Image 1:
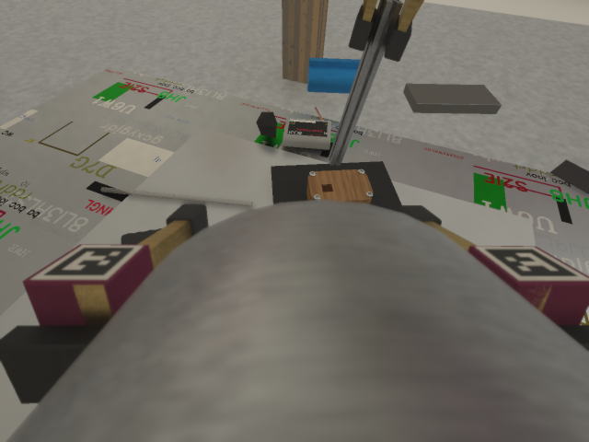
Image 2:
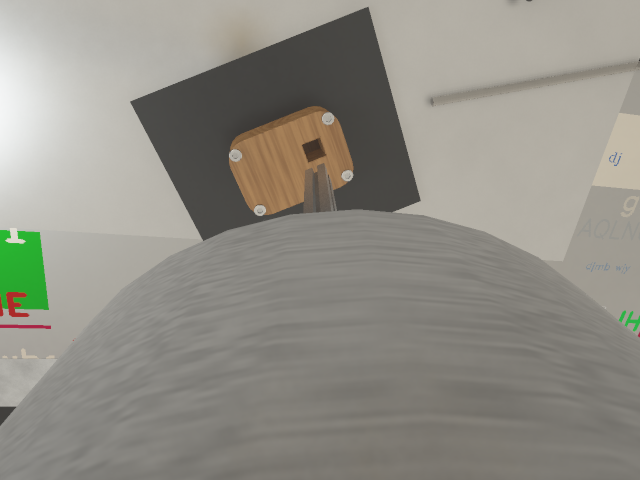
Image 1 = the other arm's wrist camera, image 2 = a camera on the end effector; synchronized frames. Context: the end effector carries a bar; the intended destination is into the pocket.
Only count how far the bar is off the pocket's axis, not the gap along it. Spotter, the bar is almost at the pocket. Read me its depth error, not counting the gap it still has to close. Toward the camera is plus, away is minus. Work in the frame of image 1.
-6 mm
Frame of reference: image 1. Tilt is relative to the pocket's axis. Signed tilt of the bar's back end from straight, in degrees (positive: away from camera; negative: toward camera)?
-3°
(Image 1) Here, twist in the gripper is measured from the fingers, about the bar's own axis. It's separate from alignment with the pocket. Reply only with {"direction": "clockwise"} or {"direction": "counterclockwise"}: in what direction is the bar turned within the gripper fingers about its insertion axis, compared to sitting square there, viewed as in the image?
{"direction": "counterclockwise"}
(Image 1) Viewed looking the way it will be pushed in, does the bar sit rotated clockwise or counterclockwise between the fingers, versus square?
counterclockwise
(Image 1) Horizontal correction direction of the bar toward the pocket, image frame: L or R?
L
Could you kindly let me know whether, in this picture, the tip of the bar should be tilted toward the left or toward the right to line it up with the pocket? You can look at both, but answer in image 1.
The tip should be tilted toward the right.
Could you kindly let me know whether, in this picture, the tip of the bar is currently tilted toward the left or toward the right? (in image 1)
The tip is tilted toward the left.
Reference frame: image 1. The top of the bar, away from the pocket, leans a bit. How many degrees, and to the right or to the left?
8° to the right
